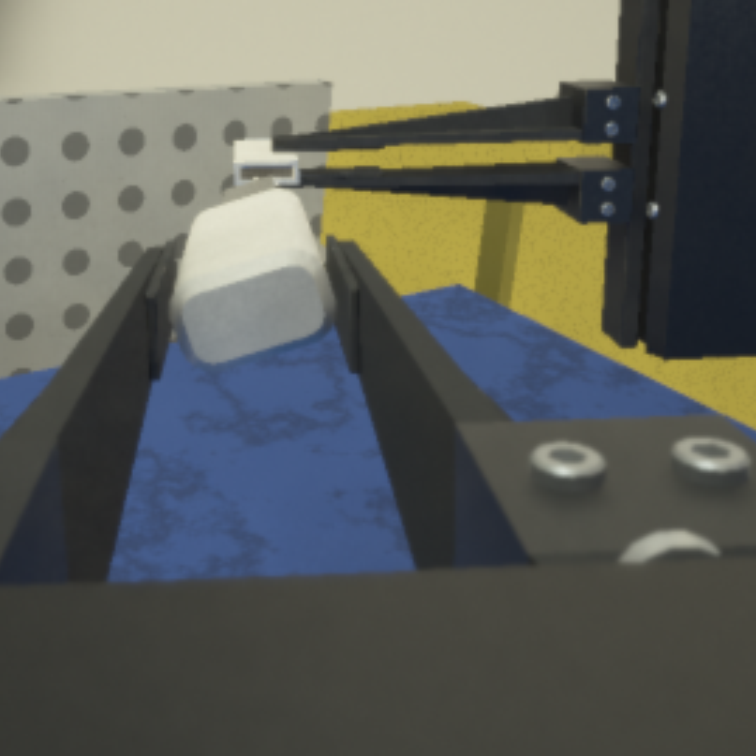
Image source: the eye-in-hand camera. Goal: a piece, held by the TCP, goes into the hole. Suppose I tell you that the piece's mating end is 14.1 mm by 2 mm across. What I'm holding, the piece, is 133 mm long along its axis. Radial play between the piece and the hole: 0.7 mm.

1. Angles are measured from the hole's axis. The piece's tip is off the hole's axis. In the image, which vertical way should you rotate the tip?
Up
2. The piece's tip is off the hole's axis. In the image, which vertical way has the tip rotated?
Down
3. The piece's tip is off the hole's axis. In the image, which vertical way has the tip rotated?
Down
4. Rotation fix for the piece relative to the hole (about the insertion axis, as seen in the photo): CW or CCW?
CW
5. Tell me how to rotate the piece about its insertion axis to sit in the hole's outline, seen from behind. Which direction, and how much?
Clockwise, 16 degrees
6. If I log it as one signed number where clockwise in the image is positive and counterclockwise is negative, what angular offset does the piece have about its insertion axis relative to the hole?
-16°
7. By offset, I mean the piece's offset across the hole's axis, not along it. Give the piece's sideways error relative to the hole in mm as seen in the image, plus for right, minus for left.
-5.2 mm
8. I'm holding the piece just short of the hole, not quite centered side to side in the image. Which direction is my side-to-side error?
Leftward.
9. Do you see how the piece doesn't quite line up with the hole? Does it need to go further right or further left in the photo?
It needs to go further right.
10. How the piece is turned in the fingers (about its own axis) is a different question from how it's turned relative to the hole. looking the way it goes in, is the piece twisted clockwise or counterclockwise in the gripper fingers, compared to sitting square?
counterclockwise
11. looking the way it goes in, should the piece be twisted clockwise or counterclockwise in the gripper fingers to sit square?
clockwise
